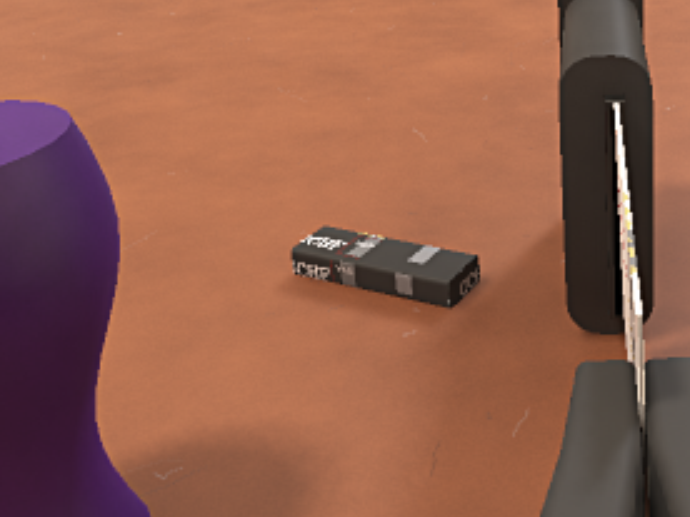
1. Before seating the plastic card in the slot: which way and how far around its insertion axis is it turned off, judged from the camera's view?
counterclockwise 2°
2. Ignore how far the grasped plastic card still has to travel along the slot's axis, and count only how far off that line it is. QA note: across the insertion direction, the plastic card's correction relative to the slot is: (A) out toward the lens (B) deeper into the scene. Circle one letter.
B
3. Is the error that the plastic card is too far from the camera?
No
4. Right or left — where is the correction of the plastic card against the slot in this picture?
Left
